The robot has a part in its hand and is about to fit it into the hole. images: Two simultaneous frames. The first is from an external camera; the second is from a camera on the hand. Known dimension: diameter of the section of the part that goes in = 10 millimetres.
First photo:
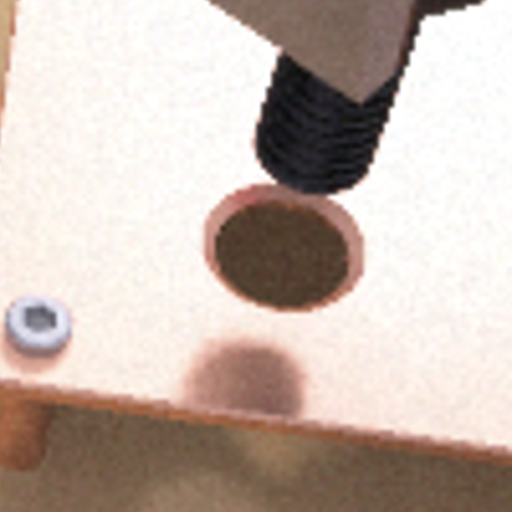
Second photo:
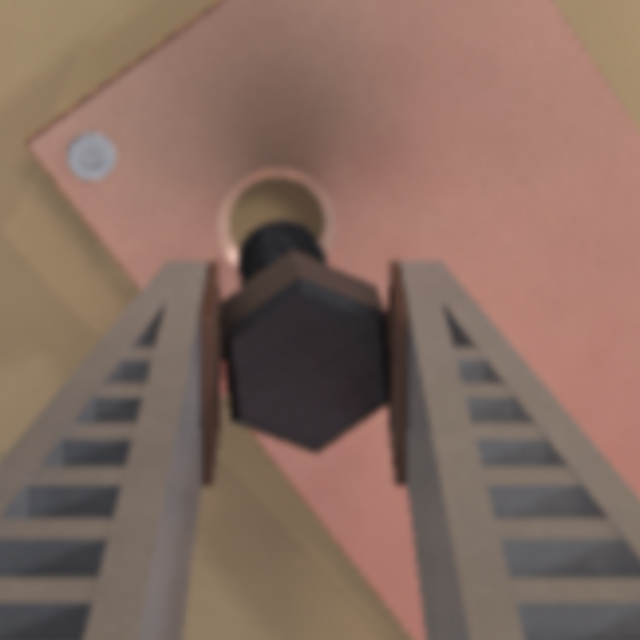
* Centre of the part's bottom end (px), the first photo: (312, 151)
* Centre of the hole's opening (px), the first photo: (284, 246)
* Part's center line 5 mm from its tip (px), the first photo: (326, 108)
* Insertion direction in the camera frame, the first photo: [-0.03, 0.53, 0.85]
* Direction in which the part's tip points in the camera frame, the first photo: [-0.08, 0.55, 0.83]
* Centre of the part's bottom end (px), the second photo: (280, 260)
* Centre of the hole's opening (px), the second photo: (277, 226)
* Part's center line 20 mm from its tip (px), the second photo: (297, 327)
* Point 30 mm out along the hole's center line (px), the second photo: (286, 313)
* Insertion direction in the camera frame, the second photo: [-0.04, -0.31, 0.95]
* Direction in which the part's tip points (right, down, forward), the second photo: [-0.10, -0.33, 0.94]
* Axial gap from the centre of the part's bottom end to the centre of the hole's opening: 12.2 mm
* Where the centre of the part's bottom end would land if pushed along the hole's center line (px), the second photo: (277, 228)
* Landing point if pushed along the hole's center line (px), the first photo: (286, 248)
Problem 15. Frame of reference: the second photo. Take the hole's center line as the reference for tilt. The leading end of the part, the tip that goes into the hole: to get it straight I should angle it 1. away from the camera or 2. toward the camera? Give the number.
1
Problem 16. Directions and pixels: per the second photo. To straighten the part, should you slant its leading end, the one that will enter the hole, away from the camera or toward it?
away
